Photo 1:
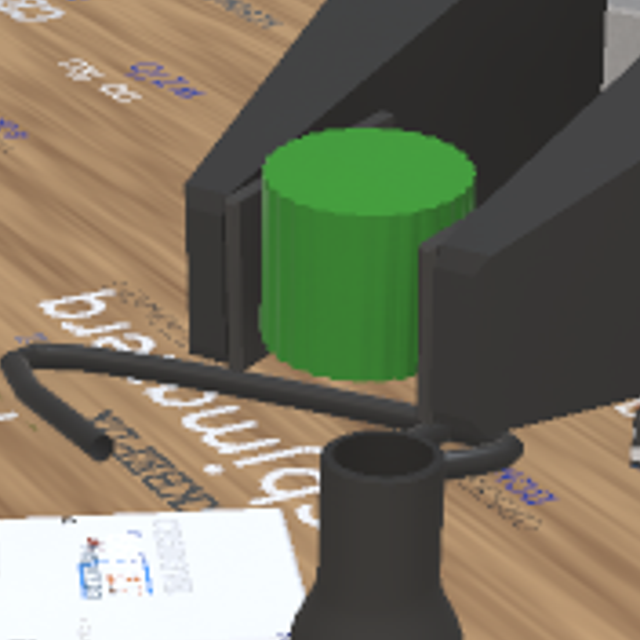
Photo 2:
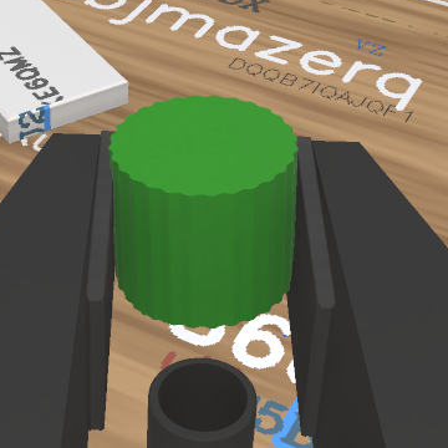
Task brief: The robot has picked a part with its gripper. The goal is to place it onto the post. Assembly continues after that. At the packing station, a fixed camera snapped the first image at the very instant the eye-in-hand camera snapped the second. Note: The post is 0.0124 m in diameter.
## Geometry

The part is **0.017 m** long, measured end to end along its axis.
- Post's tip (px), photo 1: [383, 454]
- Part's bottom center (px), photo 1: [363, 333]
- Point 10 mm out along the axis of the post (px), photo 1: [386, 360]
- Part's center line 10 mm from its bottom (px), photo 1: [366, 236]
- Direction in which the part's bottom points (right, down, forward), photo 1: [0.03, 0.84, 0.54]
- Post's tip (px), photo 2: [202, 396]
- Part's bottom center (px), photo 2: [204, 270]
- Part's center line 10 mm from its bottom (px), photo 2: [203, 195]
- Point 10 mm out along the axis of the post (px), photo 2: [206, 334]
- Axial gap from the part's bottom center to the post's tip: 14.7 mm
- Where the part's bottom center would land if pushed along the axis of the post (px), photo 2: [198, 363]
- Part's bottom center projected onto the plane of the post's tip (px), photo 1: [358, 473]
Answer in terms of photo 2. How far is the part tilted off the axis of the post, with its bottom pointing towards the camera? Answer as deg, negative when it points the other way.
4.6
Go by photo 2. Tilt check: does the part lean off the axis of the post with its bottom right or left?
Right
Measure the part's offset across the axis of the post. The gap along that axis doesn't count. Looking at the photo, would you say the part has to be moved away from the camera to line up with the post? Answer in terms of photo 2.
No
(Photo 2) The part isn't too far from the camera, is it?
Yes, it is.
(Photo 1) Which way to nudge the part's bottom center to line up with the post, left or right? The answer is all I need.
Right
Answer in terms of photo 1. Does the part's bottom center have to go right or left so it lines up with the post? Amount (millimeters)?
2.3 mm right
